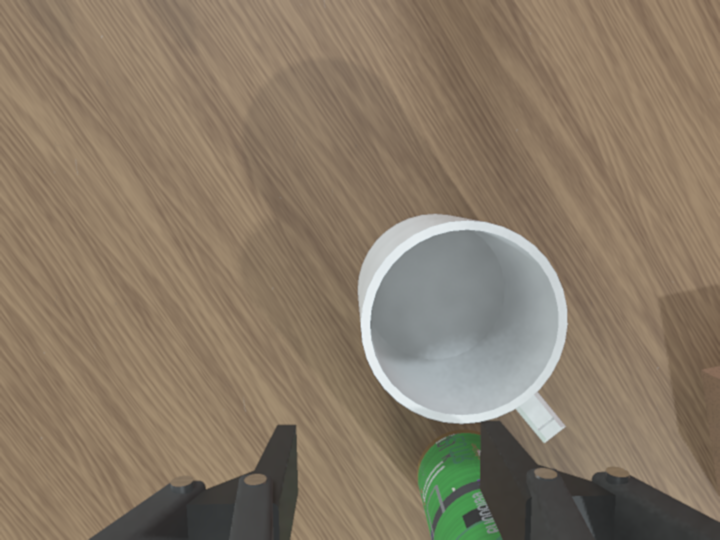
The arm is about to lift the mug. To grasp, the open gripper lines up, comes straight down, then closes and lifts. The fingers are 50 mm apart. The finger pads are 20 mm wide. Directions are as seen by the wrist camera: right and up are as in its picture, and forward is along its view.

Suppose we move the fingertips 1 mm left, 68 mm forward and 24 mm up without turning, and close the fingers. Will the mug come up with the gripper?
No

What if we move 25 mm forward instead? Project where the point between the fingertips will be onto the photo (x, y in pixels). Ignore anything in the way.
(385, 431)

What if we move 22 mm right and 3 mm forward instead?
(467, 454)

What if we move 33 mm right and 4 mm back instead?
(512, 462)

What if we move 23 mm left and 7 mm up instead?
(306, 433)

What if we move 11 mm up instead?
(388, 417)

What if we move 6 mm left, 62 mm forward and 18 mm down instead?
(363, 450)

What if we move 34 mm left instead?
(264, 457)
